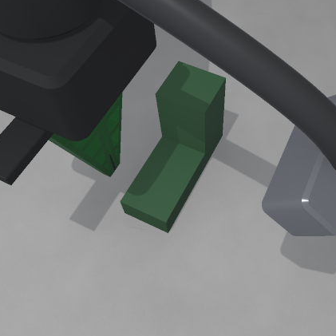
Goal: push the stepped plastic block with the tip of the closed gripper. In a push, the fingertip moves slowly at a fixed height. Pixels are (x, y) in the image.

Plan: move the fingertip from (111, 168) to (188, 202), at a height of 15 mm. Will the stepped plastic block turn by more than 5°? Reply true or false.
true

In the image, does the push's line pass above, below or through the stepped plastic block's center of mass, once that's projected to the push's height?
Below it

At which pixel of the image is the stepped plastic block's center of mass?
(183, 139)

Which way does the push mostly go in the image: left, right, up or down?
right
